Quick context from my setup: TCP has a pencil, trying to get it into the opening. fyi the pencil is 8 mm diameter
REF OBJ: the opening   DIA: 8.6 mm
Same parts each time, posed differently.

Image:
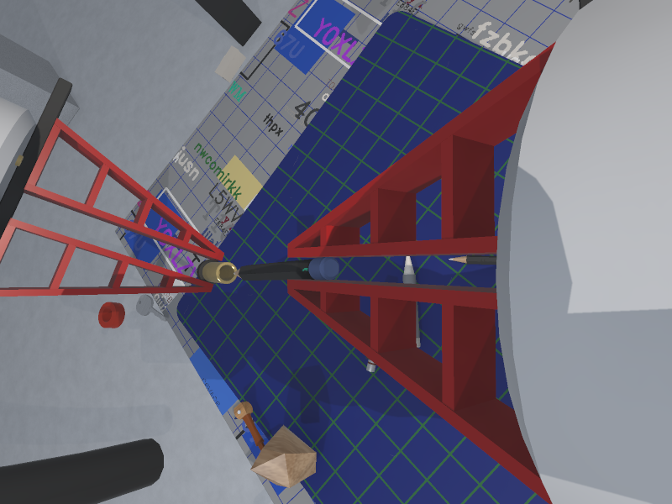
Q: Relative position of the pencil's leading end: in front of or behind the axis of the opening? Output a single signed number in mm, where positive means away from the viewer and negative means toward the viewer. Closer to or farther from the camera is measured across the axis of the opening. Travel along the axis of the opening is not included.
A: 0
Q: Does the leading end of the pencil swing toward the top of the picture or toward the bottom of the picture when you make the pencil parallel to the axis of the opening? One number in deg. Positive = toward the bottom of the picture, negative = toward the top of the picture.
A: -2.2

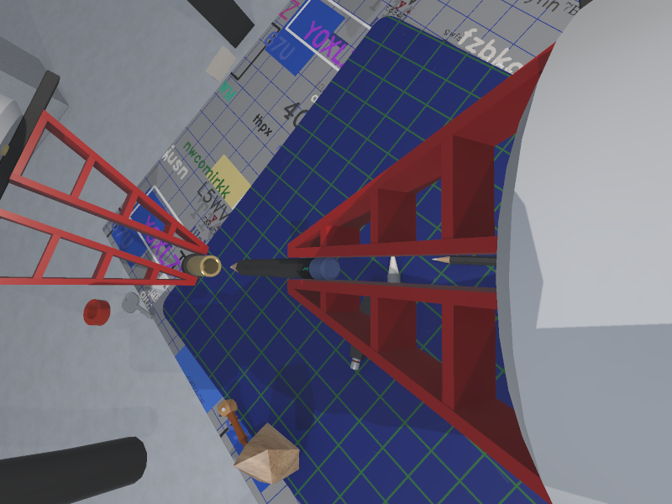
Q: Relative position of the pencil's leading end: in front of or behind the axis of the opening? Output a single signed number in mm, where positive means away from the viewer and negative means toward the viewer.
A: 4
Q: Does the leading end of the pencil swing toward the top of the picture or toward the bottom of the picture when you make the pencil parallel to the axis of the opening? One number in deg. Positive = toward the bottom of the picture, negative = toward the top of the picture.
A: 0.0

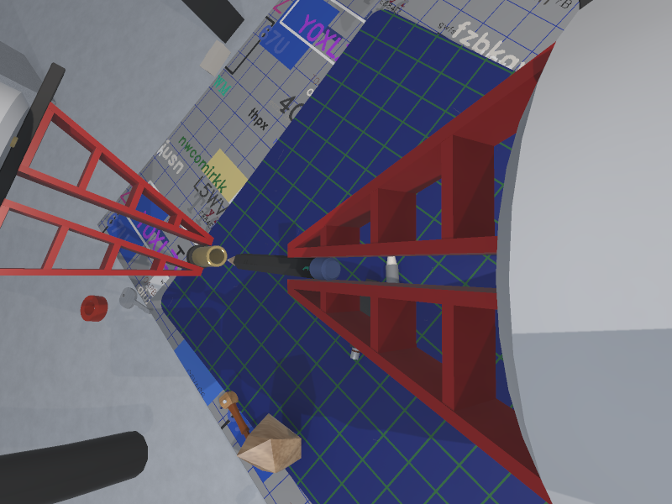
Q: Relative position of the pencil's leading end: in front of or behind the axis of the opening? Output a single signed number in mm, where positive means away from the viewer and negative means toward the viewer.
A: -2
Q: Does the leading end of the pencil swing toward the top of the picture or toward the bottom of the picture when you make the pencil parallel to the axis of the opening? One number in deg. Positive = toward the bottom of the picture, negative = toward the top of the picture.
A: 2.3

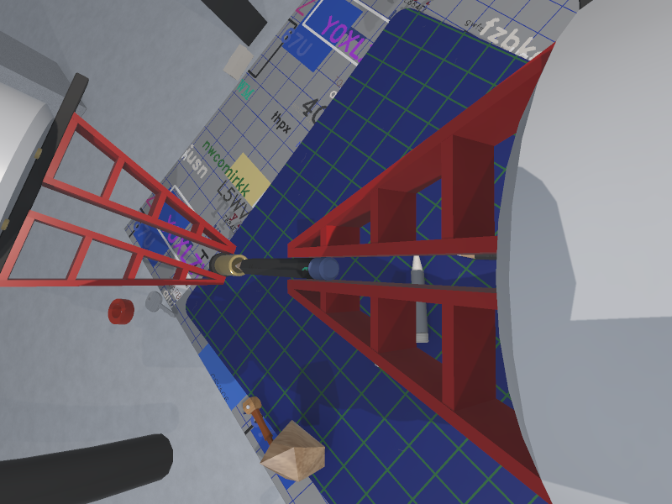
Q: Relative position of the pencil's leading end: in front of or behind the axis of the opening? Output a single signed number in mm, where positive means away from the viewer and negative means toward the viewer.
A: -6
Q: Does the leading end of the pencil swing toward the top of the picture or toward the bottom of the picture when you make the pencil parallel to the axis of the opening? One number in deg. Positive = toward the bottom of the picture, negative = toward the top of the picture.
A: 0.3

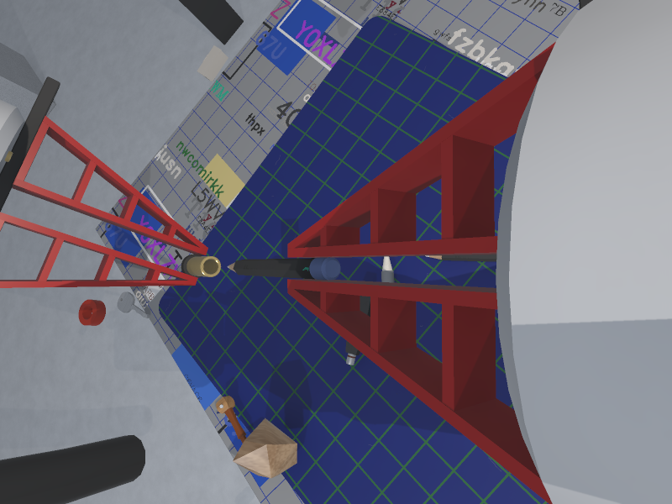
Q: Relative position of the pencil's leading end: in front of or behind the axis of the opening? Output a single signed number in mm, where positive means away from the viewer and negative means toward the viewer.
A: 0
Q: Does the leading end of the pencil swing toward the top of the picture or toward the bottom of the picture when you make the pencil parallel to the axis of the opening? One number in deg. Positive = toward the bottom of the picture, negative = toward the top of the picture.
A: 0.0

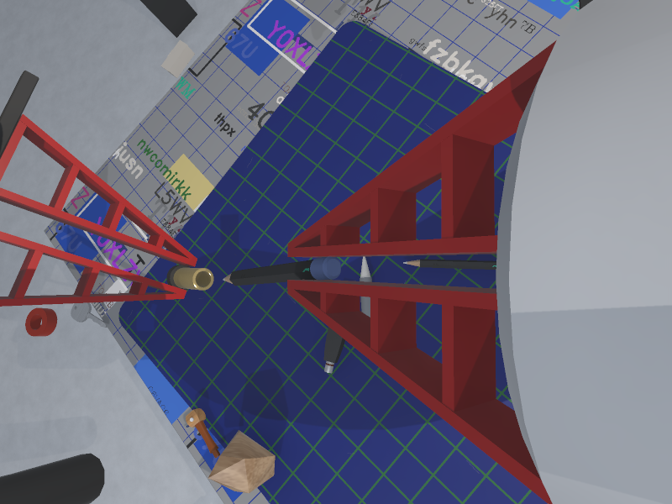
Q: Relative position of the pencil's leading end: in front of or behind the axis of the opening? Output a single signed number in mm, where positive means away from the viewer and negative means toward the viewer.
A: 3
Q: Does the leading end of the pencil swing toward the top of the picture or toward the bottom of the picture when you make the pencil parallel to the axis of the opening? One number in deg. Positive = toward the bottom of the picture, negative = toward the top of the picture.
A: -3.8

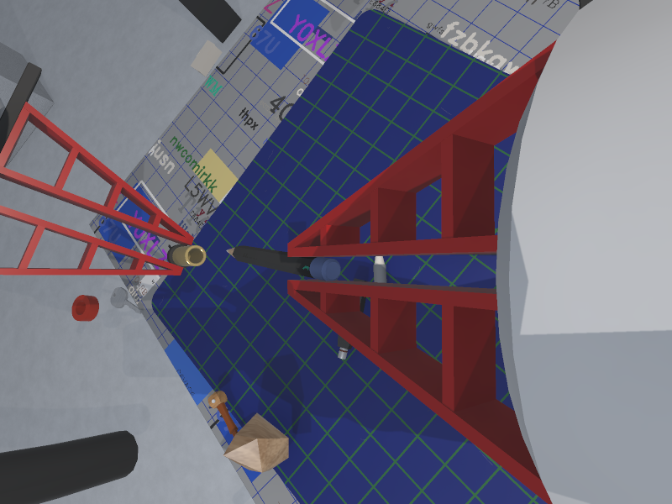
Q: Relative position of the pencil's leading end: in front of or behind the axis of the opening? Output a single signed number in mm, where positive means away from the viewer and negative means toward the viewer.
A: 7
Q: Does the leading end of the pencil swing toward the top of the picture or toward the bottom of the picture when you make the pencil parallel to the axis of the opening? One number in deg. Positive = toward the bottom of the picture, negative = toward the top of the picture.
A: 5.5

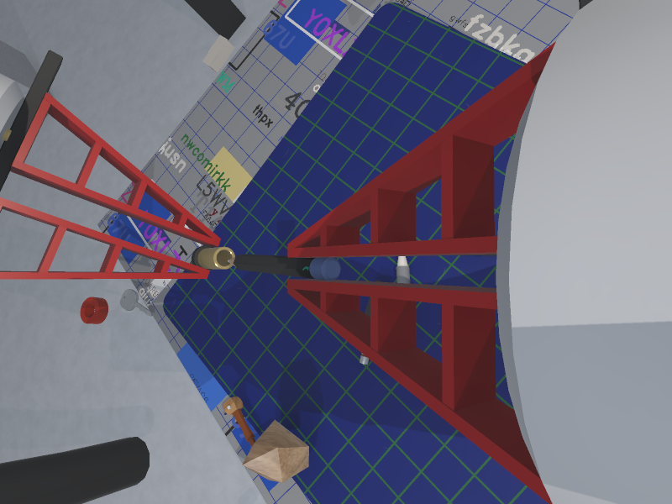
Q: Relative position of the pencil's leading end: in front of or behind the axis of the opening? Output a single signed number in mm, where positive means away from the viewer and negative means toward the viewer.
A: 0
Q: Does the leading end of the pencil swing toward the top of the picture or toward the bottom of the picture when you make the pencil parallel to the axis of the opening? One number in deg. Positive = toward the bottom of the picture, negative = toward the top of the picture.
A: 2.0
